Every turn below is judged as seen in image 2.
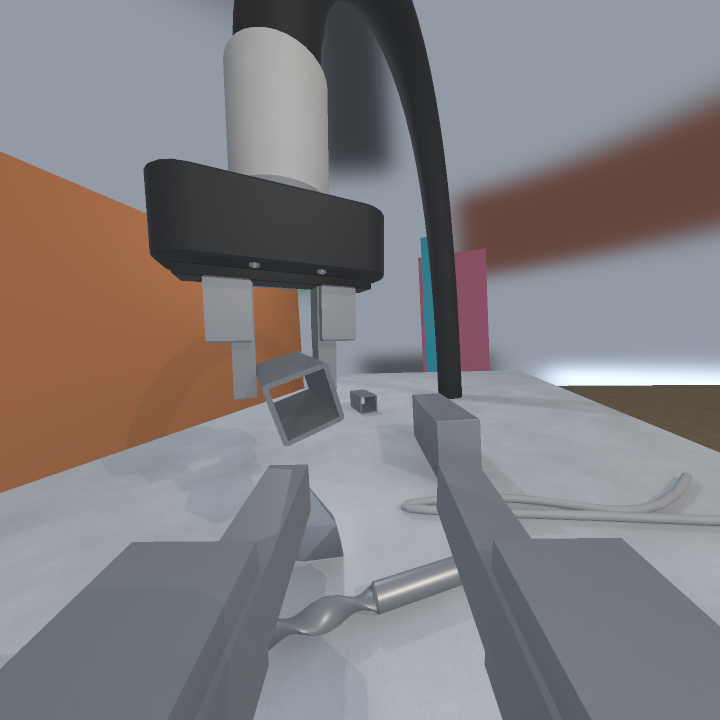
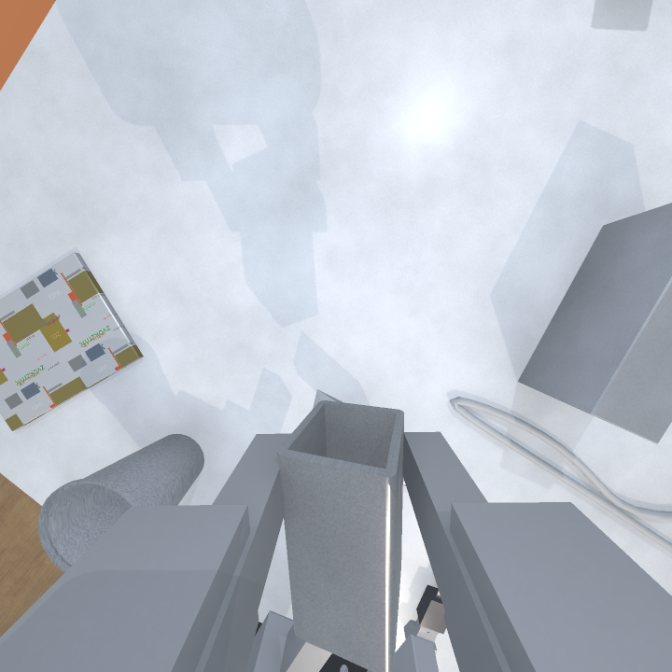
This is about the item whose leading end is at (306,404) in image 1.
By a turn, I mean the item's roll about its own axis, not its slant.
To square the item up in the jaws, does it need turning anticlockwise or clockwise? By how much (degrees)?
17° anticlockwise
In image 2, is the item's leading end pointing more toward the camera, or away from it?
away
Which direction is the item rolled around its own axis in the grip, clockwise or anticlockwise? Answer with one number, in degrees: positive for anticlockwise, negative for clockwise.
-17
